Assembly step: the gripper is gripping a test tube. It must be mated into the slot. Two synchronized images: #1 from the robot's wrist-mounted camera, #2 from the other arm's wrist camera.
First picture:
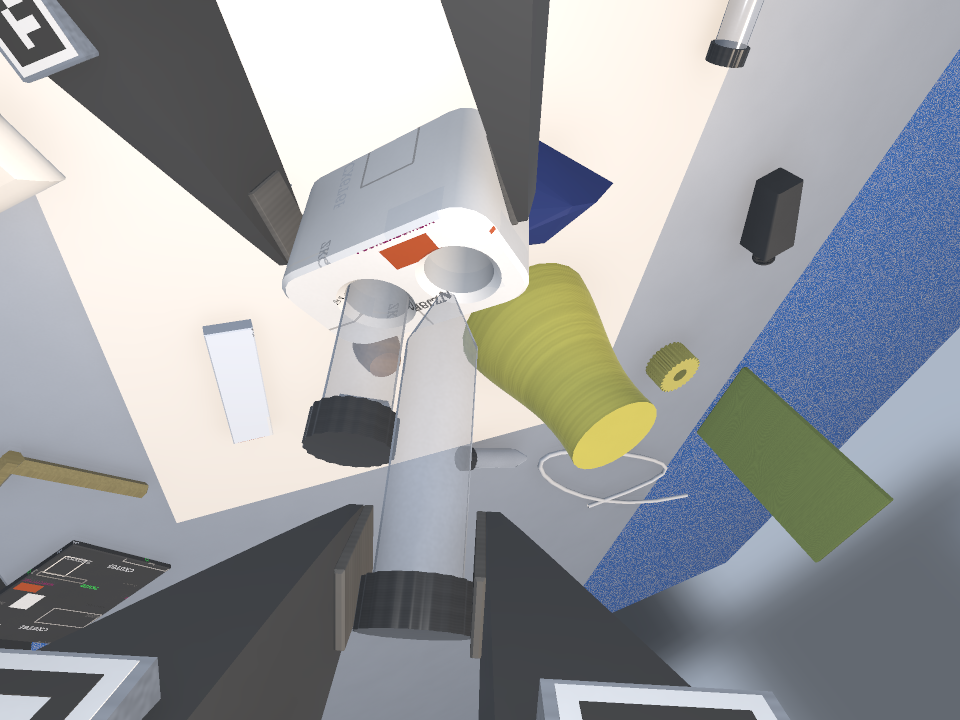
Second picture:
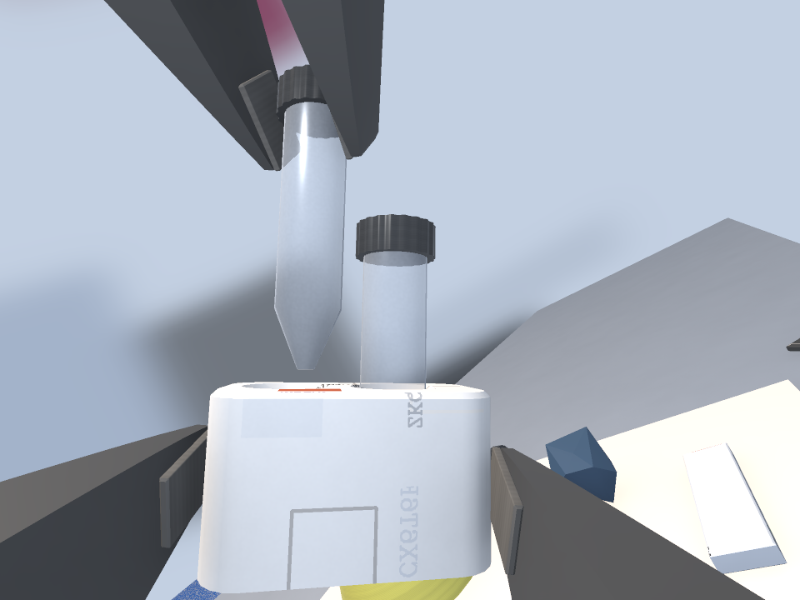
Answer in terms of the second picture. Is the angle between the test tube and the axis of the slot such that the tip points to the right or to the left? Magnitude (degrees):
0°
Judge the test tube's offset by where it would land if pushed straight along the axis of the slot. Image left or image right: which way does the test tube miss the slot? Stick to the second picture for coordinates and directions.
Image right
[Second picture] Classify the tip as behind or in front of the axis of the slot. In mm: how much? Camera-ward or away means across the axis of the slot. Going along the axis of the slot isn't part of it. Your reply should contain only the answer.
behind, 1.3 mm
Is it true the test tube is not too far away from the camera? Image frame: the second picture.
No
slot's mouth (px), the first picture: (458, 276)
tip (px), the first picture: (447, 297)
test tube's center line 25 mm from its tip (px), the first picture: (437, 393)
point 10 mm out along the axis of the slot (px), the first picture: (455, 311)
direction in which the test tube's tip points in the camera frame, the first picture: [0.05, -0.85, 0.53]
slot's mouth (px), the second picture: (288, 385)
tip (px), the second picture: (305, 369)
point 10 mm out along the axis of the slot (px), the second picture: (290, 341)
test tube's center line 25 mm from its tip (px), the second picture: (310, 262)
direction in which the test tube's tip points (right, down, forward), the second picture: [-0.02, 0.99, -0.13]
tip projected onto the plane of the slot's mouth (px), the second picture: (304, 385)
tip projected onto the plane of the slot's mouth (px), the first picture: (448, 284)
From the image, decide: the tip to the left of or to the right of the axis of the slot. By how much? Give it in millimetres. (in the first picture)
left, 2.1 mm
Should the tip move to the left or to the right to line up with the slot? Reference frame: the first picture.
right
